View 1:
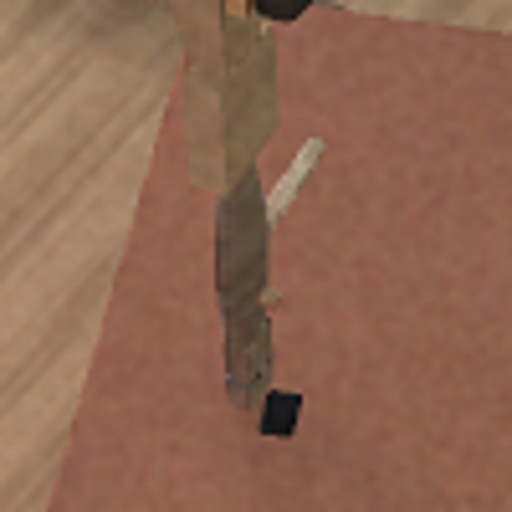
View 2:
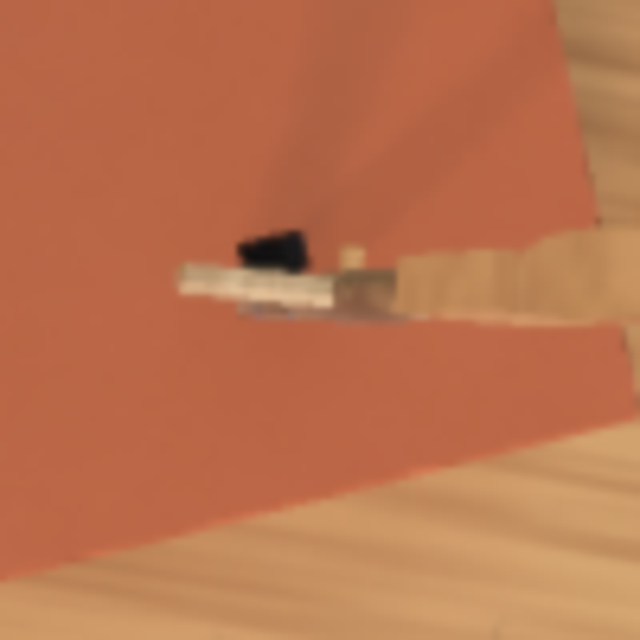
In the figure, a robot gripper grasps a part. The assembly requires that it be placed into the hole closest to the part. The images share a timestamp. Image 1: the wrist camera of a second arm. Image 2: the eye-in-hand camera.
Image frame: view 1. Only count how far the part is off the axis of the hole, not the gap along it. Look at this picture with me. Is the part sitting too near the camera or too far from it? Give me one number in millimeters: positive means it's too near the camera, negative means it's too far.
-2 mm

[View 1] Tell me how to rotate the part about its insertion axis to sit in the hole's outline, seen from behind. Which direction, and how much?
Counterclockwise, 18 degrees

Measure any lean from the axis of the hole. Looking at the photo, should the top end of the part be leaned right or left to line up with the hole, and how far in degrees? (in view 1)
Right, 2°

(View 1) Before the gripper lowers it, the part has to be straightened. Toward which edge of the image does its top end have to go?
Right

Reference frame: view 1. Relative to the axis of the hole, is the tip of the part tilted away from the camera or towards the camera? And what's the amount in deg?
3° away

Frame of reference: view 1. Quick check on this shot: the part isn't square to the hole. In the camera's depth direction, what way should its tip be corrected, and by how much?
Toward the camera, 3°
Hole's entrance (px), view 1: [280, 413]
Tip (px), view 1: [251, 391]
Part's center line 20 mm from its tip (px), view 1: [240, 229]
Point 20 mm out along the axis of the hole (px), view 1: [280, 242]
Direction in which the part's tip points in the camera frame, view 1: [0.04, 0.51, 0.86]
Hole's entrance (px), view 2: [274, 257]
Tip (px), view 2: [266, 301]
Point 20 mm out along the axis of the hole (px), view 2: [386, 241]
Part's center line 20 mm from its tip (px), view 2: [396, 294]
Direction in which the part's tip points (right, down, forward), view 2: [-0.28, 0.01, 0.96]
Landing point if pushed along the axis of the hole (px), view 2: [263, 301]
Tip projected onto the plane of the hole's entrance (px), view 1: [251, 396]
